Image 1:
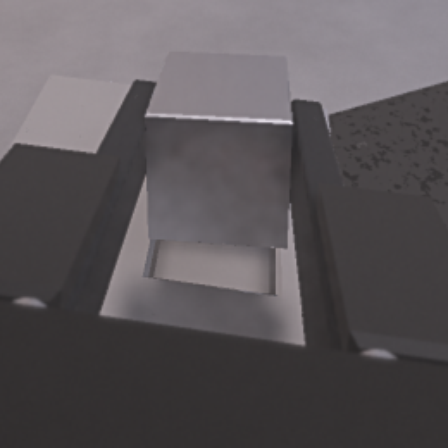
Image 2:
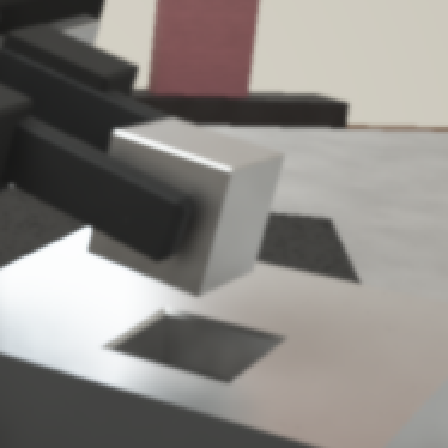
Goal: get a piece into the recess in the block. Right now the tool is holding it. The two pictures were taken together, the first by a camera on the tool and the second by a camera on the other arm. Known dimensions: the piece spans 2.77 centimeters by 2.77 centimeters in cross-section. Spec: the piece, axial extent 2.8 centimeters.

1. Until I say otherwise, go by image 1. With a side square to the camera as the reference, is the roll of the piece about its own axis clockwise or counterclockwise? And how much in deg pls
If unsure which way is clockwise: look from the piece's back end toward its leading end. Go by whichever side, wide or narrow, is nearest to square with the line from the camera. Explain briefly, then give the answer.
Across its leading end, its midline runs from (159, 194) to (284, 202)
Square to the camera, that would run from (159, 196) to (284, 199)
So it's rolled about 4° clockwise
Final answer: 4° clockwise
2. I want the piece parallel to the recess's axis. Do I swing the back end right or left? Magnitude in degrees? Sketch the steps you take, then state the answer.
Leading end at (221, 198)
20 mm back along its center line: (222, 117)
If it were straight, that would be at (229, 126)
The difference has a component of 8.3 px left
At about 4.76 px/mm, that's 8.3 / 4.76 = 1.7 mm
Its back end leans asin(1.7 / 20) = 5° that way, so its leading end points right
Final answer: 5° right
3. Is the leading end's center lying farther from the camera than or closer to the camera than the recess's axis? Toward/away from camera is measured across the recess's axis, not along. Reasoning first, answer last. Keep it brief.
Image 1: leading end at (221, 198), recess at (217, 228)
Image 2: leading end at (169, 263), recess at (194, 342)
Let g be the gap along the axis, d the offset away from image 1's camera, and s the offset to the right in image 1
s ≈ 0.3 mm
In image 1 it looks 6.0 mm out along the axis: 0.65 g + 0.76 d = 6.0
In image 2 it looks 17.0 mm out along the axis: 0.92 g - 0.17 d - 0.35 s = 17.0
Solving: g = 17.3 mm, d = -6.9 mm
Final answer: closer
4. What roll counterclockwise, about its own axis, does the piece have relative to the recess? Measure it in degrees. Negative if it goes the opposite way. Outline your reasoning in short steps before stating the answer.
Across its leading end, its midline runs from (159, 194) to (284, 202)
Matched to the recess, that would run from (159, 194) to (284, 202)
So it's rolled about 0°
Final answer: 0
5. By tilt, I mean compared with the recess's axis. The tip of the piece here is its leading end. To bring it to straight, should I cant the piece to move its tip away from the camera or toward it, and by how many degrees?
Tip away from the camera, 8°
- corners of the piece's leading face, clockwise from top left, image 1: (169, 156), (282, 163), (287, 250), (148, 240)
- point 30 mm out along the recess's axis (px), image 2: (203, 214)
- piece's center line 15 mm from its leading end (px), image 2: (185, 199)
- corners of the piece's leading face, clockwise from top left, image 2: (85, 253), (144, 231), (252, 272), (198, 298)
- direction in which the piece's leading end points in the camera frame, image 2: [-0.16, 0.93, 0.33]
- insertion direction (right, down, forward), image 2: [0.01, 0.95, 0.31]
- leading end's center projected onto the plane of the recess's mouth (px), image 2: (165, 335)
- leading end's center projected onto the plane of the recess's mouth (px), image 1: (215, 253)
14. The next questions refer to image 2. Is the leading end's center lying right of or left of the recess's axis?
left
